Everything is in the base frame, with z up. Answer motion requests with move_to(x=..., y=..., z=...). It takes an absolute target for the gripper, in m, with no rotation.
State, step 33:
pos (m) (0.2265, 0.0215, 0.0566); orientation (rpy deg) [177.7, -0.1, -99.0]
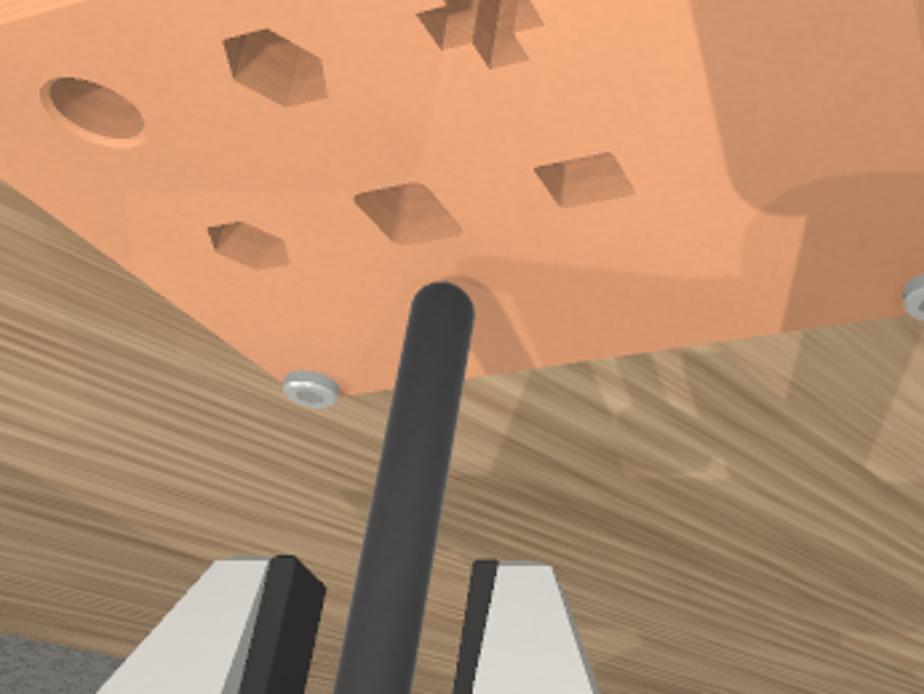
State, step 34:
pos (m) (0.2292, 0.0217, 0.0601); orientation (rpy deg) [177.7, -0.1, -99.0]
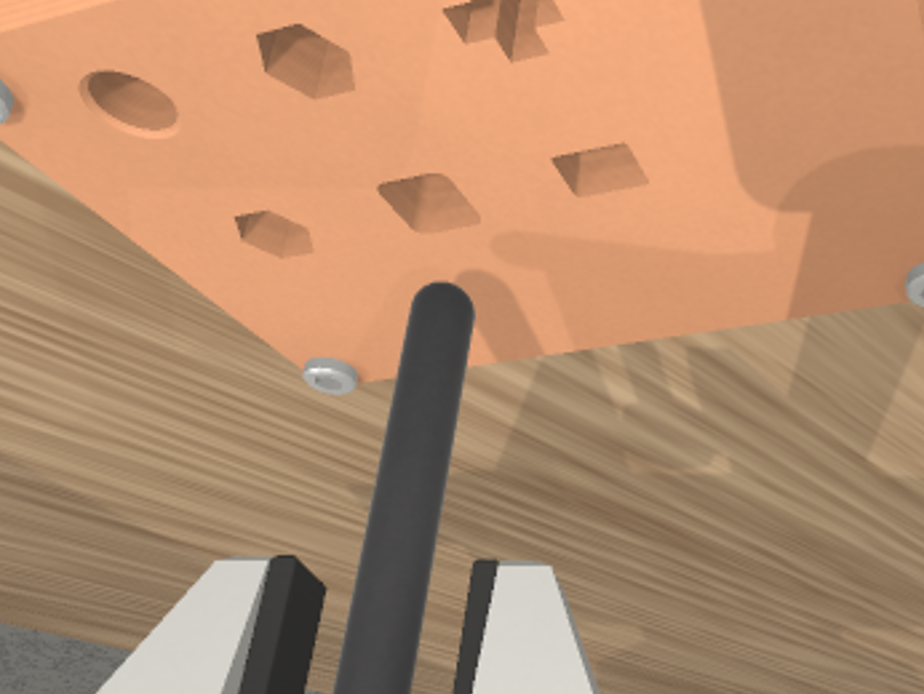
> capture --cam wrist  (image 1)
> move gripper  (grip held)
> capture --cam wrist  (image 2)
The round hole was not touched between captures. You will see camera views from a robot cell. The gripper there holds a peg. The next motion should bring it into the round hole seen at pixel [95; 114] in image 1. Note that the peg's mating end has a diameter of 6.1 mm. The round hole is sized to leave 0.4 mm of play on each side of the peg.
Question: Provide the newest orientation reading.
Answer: [177.7, -0.1, -99.0]
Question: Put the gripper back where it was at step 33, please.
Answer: move_to(x=0.2265, y=0.0215, z=0.0566)
